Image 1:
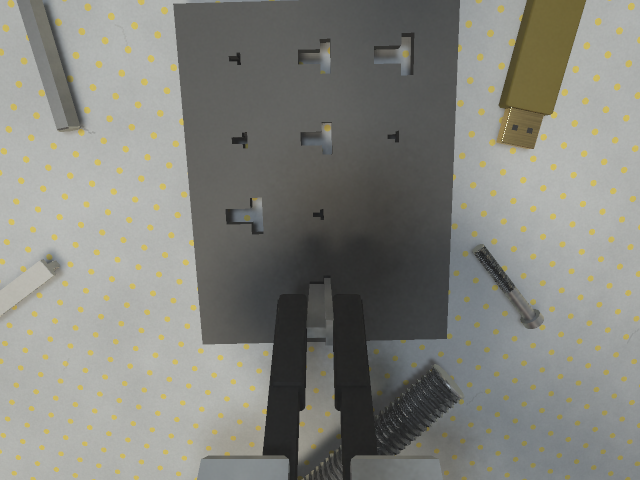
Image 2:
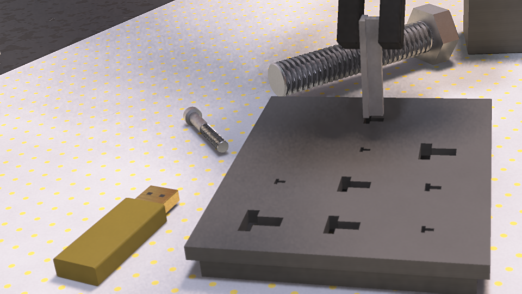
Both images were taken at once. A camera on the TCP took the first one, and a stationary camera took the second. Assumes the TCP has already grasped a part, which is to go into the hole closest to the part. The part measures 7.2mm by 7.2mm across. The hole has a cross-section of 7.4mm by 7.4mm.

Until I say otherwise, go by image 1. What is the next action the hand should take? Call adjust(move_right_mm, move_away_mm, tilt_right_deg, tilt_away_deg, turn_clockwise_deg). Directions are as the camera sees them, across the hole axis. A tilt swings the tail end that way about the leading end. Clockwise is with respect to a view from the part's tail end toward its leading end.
adjust(0.1, 0.0, 0, 0, -1)
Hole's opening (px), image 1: [320, 285]
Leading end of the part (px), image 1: [319, 287]
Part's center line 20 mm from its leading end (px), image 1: [319, 307]
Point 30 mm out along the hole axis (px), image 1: [320, 318]
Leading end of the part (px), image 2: [374, 114]
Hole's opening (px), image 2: [374, 119]
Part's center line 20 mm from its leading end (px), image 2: [372, 65]
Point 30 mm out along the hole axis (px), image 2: [371, 45]
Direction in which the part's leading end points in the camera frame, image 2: [0.09, 0.89, 0.44]
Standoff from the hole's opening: 2.2 mm
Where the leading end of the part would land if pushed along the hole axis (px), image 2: [374, 119]
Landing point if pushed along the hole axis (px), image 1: [319, 285]
